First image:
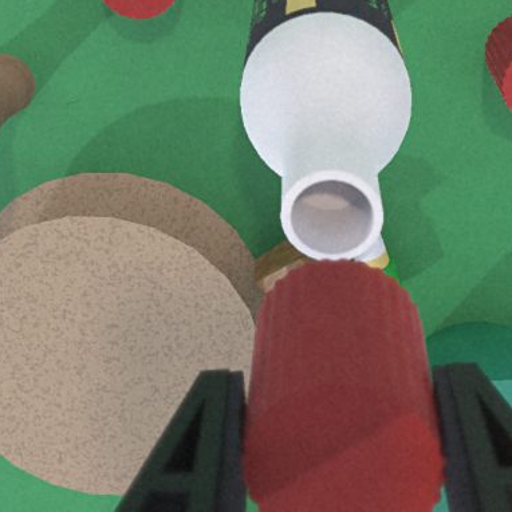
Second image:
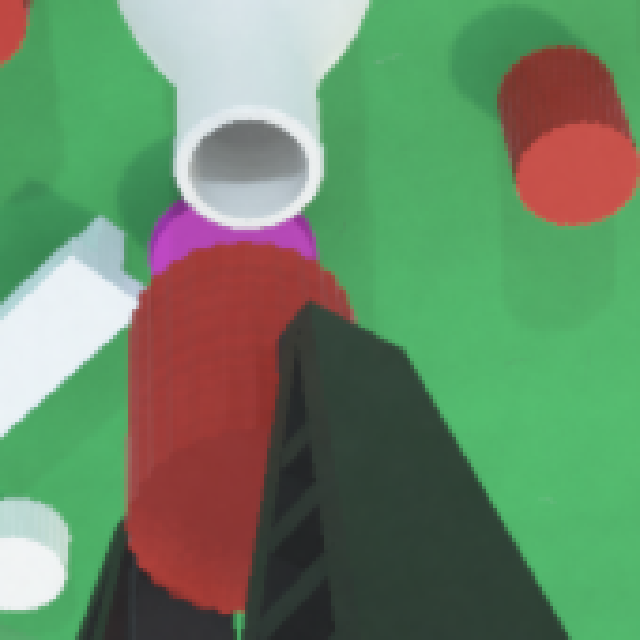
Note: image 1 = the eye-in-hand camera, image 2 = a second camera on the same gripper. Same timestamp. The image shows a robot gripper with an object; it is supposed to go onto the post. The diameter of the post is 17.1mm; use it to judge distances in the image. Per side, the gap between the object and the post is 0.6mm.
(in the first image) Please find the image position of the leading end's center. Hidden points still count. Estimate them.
(338, 332)

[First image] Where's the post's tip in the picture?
(331, 217)

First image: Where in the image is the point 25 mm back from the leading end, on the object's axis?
(341, 456)

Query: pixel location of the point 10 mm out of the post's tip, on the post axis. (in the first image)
(333, 248)

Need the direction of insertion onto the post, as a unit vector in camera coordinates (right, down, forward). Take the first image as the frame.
[0.09, -0.28, 0.95]

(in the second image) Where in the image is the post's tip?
(248, 170)

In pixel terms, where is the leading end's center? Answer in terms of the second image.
(242, 331)

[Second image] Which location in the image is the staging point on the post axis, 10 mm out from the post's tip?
(250, 221)

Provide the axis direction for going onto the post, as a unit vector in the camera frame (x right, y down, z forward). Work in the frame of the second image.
[-0.02, -0.54, 0.84]

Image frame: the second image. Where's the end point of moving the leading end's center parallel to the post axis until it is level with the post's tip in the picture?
(239, 165)

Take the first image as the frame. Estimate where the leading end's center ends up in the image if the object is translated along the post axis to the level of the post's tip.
(332, 224)

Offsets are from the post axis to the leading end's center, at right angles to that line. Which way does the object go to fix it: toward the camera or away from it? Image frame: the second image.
Away from the camera, 0.7 mm.

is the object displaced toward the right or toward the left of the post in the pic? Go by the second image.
toward the left

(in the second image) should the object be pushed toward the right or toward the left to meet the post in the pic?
toward the right

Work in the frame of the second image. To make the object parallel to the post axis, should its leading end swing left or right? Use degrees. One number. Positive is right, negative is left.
2

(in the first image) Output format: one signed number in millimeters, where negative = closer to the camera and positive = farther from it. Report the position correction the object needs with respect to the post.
-1.3
